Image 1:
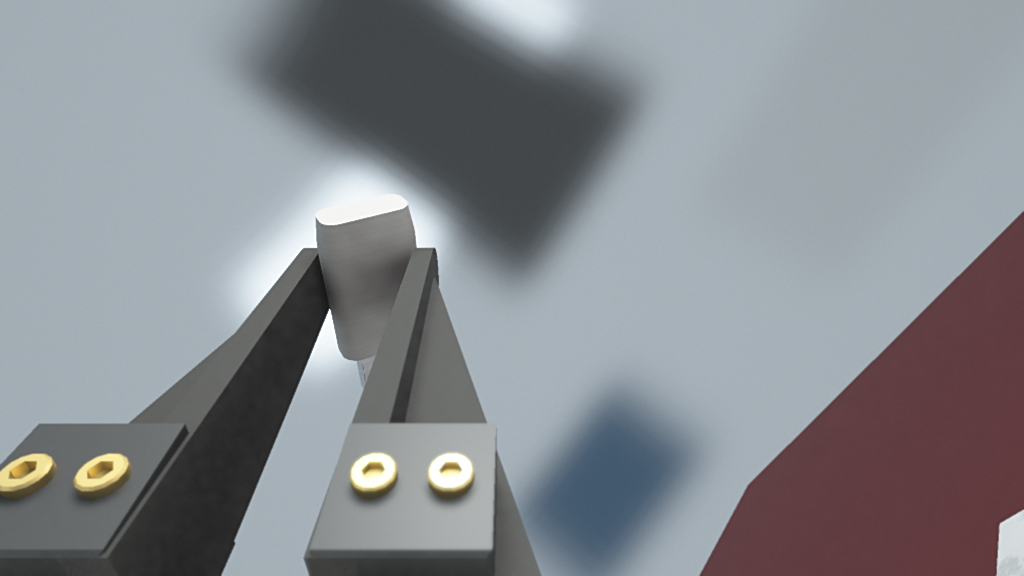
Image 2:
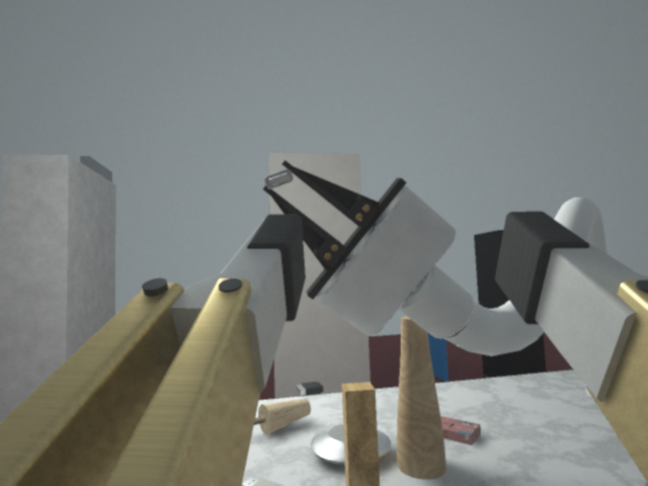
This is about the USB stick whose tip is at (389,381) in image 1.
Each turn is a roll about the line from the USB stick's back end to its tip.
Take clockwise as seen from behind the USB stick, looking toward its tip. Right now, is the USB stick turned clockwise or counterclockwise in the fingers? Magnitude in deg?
32° counterclockwise
